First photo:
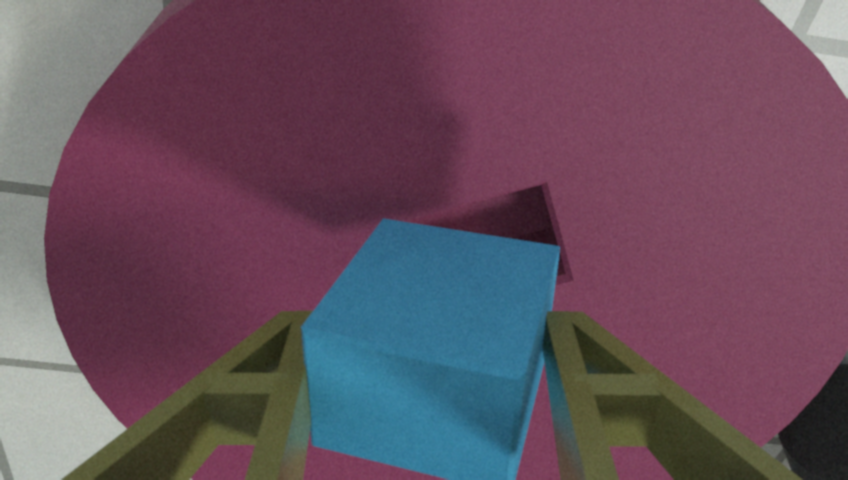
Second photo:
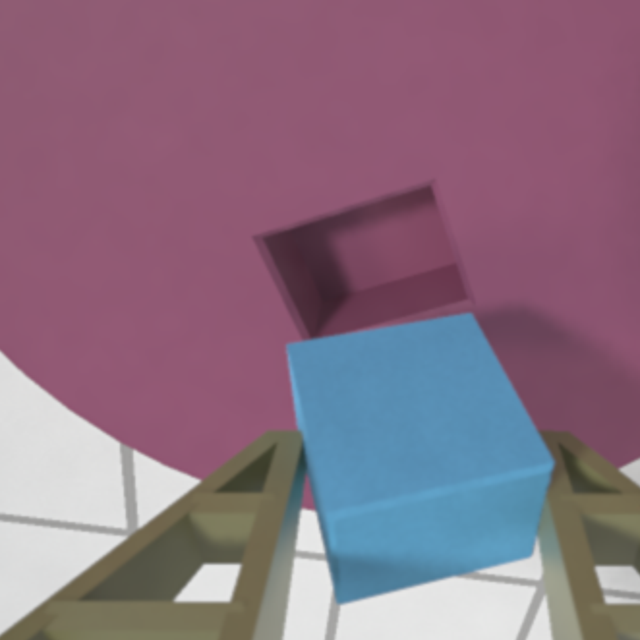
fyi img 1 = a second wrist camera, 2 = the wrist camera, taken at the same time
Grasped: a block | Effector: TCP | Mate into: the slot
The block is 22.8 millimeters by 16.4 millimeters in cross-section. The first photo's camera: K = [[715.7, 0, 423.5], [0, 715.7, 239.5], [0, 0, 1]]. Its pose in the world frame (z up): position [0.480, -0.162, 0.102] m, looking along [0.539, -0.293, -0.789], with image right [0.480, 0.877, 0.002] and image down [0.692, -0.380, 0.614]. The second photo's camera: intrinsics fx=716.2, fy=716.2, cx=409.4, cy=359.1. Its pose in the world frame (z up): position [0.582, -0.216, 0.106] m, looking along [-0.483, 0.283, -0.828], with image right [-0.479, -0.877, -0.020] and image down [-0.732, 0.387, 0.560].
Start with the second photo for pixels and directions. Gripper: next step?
Swing the block's tail end 18 degrees left and 6 degrees closer to the camera, pivoting on its leading end. Roll it 18 degrees counterclockwise, as seen from its tail end. Shift the block 3.5 mm left and 6.6 mm closer to the camera. Then push it straight in.
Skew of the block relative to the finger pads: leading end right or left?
Left
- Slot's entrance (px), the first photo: [477, 255]
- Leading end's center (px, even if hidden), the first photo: [467, 284]
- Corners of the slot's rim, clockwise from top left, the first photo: [383, 231], [542, 188], [566, 277], [421, 313]
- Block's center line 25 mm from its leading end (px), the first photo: [408, 412]
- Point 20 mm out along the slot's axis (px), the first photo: [486, 350]
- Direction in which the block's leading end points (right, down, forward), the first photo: [0.29, -0.47, 0.83]
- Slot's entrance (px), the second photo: [367, 272]
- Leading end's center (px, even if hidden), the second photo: [381, 374]
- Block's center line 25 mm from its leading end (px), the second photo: [440, 535]
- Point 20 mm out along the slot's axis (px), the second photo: [355, 351]
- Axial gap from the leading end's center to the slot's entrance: 14.7 mm
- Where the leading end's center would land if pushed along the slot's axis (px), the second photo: [386, 315]
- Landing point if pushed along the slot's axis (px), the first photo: [462, 218]
